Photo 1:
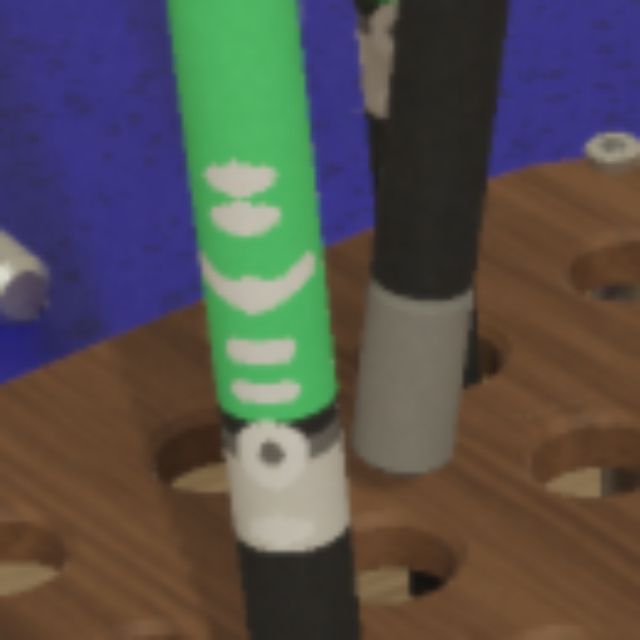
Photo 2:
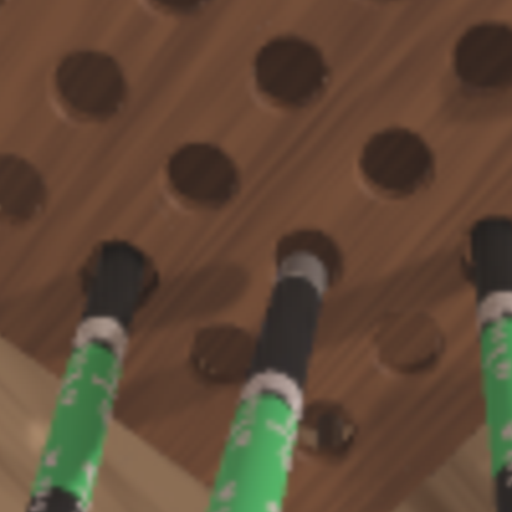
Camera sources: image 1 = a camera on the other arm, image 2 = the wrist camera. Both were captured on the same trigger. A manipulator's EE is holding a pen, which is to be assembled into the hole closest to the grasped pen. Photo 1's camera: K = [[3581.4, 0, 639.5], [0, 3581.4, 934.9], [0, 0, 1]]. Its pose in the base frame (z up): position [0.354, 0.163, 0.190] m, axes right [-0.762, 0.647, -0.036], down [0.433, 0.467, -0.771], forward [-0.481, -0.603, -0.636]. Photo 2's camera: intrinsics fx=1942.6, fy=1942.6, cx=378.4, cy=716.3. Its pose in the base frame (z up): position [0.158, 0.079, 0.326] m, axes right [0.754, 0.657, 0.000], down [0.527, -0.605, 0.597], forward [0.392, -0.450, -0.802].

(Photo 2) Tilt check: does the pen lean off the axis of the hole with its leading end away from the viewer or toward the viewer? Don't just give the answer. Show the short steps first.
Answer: If it were straight, the pen would be seen about 24° from end-on
It's seen about 14° from end-on
Its back end leans 24 - 14 = 10° toward the viewer, so its leading end points away from the viewer
=> away
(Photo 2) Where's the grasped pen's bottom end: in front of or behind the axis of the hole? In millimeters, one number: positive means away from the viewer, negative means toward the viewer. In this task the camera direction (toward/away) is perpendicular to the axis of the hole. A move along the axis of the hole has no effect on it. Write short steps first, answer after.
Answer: Photo 2: leading end at [302, 276], hole at [306, 265]
Photo 1: leading end at [401, 456], hole at [383, 556]
Let g be the gap along the axis, d the offset away from photo 2's camera, and s the offset to the right in photo 2
s ≈ -0.5 mm
In photo 2 it looks 1.6 mm out along the axis: 0.4 g + 0.92 d = 1.6
In photo 1 it looks 7.0 mm out along the axis: 0.84 g + 0.19 d - 0.51 s = 7.0
Solving: g = 8.5 mm, d = -1.9 mm
=> -1.9
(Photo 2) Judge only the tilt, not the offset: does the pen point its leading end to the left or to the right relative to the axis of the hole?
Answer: right
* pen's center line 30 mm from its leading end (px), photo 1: [445, 74]
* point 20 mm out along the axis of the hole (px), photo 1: [360, 316]
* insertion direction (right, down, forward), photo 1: [0.04, 0.77, 0.64]
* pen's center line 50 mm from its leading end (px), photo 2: [278, 372]
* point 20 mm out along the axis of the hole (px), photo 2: [301, 321]
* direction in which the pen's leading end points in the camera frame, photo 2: [0.03, -0.45, 0.89]
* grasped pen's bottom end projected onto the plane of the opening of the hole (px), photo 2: [303, 253]
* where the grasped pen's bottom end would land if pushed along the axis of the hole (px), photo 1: [410, 555]
